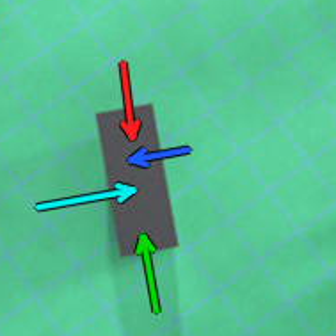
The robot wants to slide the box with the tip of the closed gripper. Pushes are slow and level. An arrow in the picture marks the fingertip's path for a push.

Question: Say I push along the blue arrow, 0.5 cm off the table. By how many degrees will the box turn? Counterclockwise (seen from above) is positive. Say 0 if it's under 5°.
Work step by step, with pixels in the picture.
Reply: The push goes from (188, 149) to (131, 160).
In the picture, it goes mostly left.
The center of mass is at (137, 185). Projected to the push's height, it's at (138, 190).
The push's line passes above the center of mass.
Pushing left, above the center of mass, turns it counterclockwise.
Answer: 32
